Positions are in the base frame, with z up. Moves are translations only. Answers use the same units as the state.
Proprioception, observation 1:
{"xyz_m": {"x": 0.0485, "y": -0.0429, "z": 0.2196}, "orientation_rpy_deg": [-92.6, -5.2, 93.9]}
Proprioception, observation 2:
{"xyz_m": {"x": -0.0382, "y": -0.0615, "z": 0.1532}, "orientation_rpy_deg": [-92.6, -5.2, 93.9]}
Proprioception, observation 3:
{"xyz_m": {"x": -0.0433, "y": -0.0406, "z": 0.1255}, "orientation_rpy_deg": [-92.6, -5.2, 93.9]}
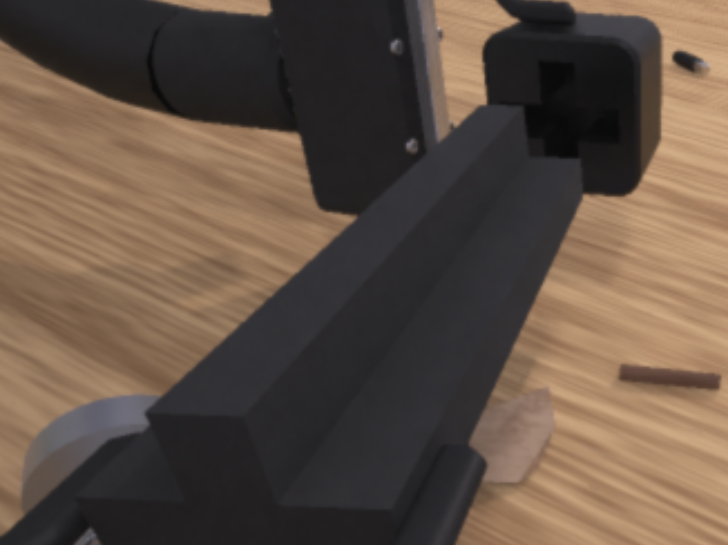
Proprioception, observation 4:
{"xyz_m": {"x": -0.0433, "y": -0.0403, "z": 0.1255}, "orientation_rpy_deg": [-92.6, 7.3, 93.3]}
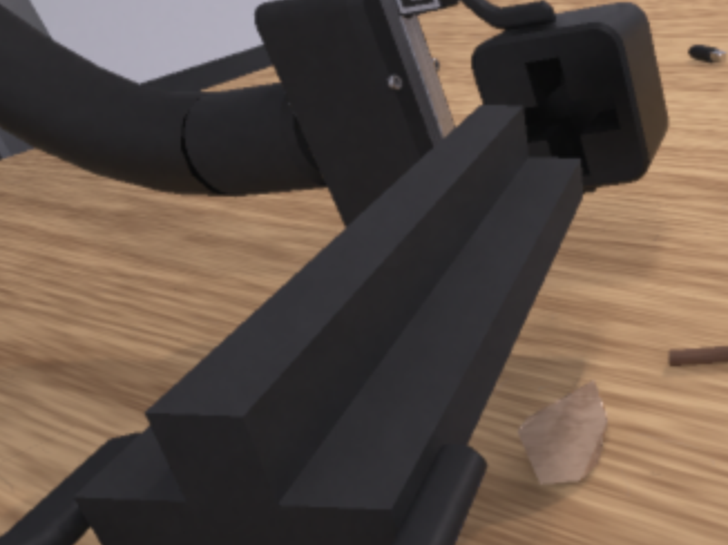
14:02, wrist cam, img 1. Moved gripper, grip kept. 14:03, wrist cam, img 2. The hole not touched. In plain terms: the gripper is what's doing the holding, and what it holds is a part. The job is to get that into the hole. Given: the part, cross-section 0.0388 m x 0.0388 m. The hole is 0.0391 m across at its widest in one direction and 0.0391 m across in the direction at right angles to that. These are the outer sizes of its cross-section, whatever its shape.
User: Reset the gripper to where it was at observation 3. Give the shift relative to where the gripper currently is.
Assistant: {"x": 0.0000, "y": -0.0003, "z": 0.0000}
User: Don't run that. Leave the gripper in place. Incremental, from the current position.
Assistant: {"x": 0.0000, "y": 0.0000, "z": 0.0000}
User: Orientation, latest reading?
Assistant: [-92.6, 7.3, 93.3]
